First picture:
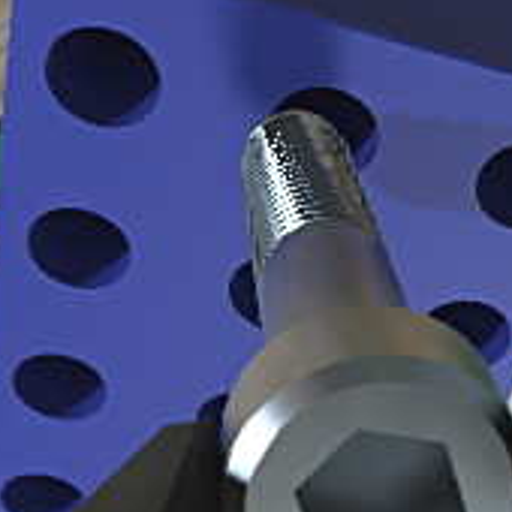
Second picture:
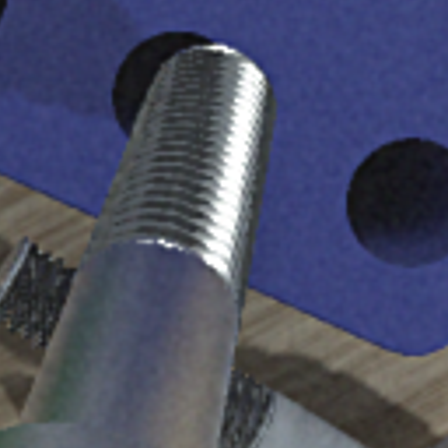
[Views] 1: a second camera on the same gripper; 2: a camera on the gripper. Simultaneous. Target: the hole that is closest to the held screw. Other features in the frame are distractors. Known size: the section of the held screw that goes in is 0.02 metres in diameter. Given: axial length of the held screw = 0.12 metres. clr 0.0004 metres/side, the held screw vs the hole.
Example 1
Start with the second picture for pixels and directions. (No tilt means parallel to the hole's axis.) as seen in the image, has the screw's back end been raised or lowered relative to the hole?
it's been lowered.
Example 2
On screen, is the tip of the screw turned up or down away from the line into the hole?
up
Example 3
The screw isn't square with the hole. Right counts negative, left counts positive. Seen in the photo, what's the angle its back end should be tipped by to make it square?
-12°
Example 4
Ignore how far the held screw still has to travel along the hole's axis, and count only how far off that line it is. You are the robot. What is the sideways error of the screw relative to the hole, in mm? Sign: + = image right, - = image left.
+5 mm
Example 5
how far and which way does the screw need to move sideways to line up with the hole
5 mm left
